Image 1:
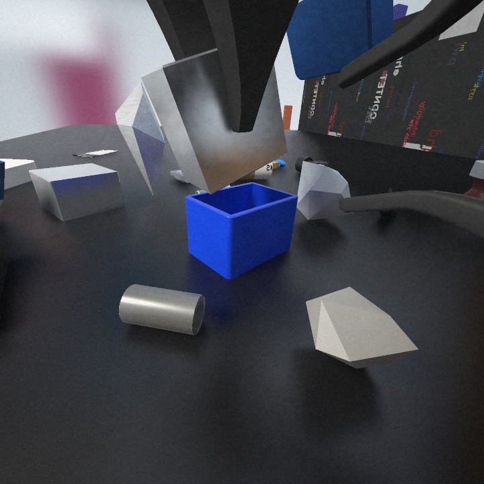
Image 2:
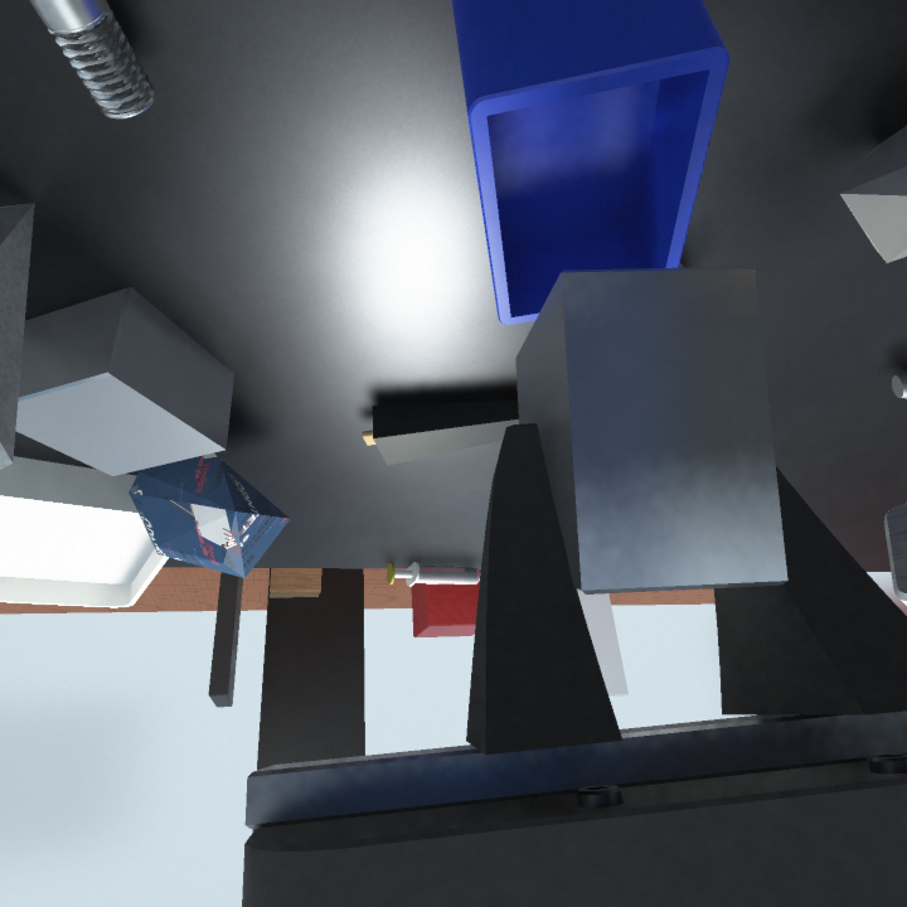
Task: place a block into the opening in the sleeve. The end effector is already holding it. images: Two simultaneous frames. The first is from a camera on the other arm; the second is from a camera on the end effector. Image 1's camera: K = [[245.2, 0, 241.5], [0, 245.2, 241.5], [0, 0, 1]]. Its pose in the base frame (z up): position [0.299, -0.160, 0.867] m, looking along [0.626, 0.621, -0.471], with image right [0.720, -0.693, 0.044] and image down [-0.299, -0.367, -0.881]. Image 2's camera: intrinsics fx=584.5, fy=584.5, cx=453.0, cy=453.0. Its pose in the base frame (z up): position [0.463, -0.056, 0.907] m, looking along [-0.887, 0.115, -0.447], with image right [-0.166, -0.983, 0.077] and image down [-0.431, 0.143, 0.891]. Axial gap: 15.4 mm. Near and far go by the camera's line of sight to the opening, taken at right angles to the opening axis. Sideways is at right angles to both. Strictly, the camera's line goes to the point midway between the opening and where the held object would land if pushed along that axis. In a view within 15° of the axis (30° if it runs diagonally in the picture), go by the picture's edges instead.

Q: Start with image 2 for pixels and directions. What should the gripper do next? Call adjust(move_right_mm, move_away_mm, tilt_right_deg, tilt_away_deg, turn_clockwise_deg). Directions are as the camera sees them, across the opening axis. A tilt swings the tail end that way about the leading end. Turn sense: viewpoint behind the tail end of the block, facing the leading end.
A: adjust(0.4, -8.1, 9, -18, -11)
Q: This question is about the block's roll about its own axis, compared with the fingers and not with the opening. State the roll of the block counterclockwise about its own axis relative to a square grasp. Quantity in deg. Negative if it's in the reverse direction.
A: 1
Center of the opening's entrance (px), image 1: (243, 196)
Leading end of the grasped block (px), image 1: (235, 168)
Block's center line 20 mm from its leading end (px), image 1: (222, 123)
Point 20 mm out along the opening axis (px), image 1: (245, 155)
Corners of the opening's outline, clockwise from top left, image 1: (190, 196), (252, 183), (293, 195), (231, 214)
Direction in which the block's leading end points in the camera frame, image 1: [0.26, 0.76, 0.60]
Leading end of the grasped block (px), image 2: (611, 318)
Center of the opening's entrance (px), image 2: (589, 220)
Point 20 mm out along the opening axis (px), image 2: (612, 310)
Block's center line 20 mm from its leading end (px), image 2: (619, 433)
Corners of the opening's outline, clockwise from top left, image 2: (486, 115), (710, 69), (660, 292), (510, 317)
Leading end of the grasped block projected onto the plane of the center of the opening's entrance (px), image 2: (594, 252)
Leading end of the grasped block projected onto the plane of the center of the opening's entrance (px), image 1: (234, 199)
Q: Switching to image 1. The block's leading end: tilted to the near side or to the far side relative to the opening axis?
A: Far side
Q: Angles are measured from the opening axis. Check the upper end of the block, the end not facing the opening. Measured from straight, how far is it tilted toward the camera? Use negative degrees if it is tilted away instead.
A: 10°
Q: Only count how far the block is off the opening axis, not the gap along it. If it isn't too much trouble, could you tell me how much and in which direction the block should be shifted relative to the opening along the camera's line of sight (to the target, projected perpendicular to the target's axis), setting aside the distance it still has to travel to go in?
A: 7 mm away from the camera
